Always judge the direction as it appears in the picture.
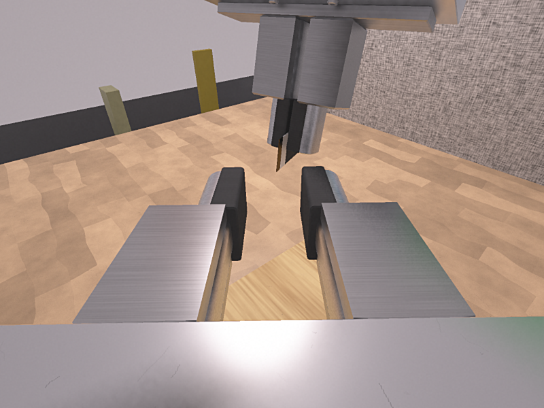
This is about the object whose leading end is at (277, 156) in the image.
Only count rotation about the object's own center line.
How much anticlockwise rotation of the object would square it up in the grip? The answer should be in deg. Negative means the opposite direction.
8
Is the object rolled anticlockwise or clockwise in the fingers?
clockwise
